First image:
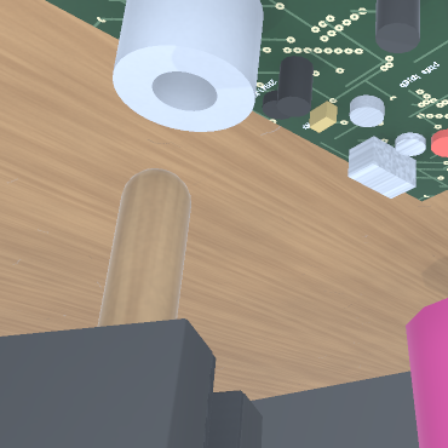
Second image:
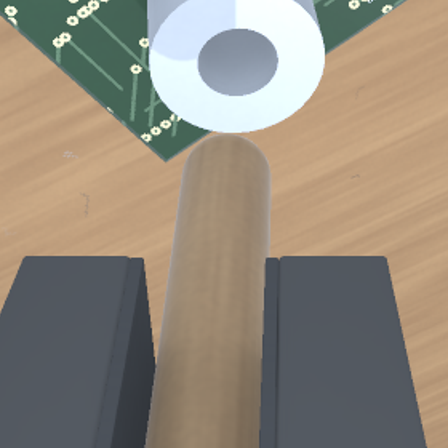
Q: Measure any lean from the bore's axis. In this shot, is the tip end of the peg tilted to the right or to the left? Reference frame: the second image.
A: It's tilted to the right.

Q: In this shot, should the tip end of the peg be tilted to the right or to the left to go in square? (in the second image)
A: It should be tilted to the left.

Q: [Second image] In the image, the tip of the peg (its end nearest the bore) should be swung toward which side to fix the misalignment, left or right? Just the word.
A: left

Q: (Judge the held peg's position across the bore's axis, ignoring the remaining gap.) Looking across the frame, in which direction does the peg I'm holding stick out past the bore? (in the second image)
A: To the left.

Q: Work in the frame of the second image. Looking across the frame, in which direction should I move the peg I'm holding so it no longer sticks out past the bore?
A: To the right.

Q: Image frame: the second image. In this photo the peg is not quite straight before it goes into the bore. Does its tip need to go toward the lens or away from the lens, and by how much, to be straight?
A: Toward the lens, 4°
